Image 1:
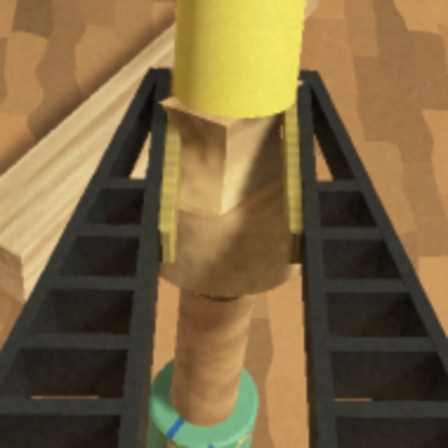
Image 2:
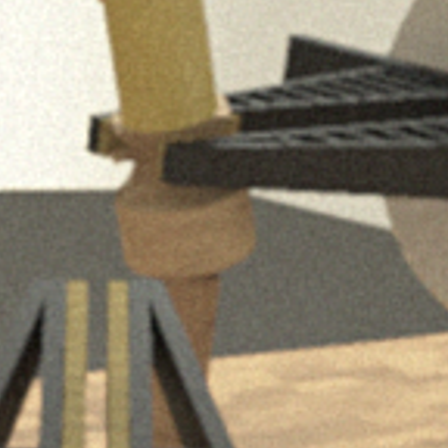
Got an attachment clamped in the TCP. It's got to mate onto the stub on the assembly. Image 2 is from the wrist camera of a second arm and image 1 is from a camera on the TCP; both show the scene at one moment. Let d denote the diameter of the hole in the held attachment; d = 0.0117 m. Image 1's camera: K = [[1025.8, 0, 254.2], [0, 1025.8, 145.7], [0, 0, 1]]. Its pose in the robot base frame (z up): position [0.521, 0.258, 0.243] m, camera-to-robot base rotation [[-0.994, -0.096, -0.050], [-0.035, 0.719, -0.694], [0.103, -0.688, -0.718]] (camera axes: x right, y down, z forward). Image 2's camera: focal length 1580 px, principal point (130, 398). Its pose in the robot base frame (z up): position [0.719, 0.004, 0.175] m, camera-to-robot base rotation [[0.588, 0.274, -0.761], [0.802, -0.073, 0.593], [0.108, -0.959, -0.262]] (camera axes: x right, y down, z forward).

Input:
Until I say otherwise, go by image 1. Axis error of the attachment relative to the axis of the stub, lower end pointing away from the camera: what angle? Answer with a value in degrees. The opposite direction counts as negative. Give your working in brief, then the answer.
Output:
Lower end at (222, 252)
30 mm back along its center line: (237, 48)
If it were straight, that would be at (243, 94)
The difference has a component of 57.0 px away from the camera
At about 5.53 px/mm, that's 57.0 / 5.53 = 10.3 mm
Its rear end leans asin(10.3 / 30) = 20° that way, so its lower end points toward the camera
So: -20

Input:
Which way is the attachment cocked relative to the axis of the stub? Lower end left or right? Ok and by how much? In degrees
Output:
Right, 3°
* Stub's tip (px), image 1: (220, 269)
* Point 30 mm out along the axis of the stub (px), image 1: (240, 118)
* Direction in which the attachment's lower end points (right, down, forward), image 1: [-0.08, 0.90, 0.44]
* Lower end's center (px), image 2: (190, 250)
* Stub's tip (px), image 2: (188, 273)
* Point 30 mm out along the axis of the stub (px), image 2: (210, 92)
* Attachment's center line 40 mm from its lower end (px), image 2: (155, 15)
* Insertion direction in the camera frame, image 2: [-0.11, 0.96, 0.26]
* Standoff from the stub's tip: 3.8 mm
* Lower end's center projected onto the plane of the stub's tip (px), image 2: (188, 273)
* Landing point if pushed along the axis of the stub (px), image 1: (220, 268)
